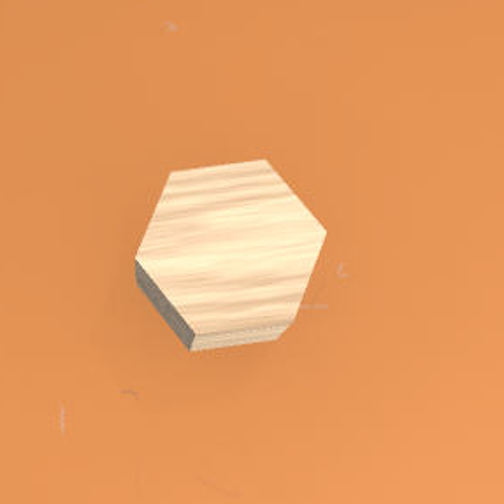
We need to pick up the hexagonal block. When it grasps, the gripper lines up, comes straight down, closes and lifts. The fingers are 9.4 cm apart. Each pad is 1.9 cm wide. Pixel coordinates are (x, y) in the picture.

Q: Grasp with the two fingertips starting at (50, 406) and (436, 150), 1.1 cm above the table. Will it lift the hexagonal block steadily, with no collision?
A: Yes.
